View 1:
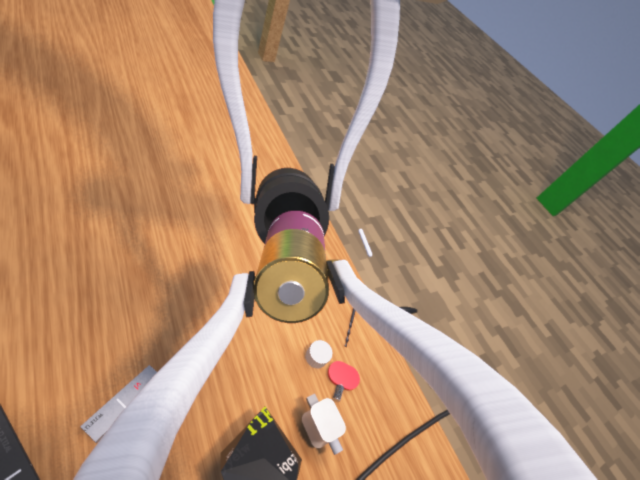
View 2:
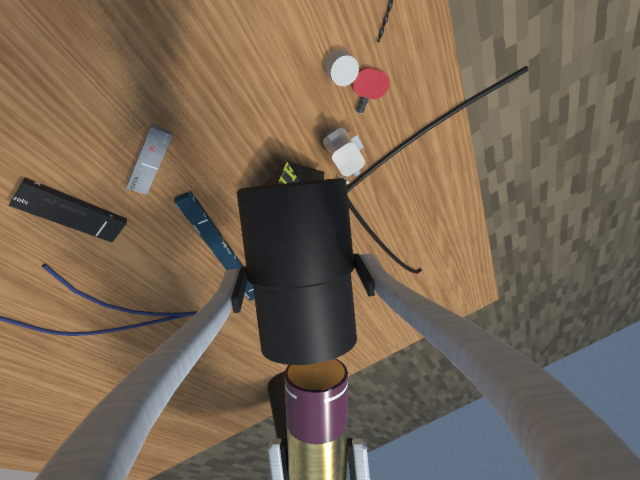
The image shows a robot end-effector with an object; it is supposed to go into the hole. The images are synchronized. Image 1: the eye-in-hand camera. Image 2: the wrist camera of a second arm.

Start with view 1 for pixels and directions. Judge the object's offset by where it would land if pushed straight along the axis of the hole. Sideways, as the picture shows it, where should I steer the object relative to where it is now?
Further left
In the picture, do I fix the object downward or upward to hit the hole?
Fix it upward in the picture.
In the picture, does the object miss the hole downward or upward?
It misses downward in the picture.
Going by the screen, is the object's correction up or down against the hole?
The correction is up on the screen.
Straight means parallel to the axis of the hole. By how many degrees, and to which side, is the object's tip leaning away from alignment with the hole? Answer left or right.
5 degrees, right
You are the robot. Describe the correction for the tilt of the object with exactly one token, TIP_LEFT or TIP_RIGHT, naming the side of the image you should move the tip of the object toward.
TIP_LEFT
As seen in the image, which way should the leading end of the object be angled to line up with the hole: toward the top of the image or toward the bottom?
bottom
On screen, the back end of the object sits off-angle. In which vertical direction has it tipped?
Down
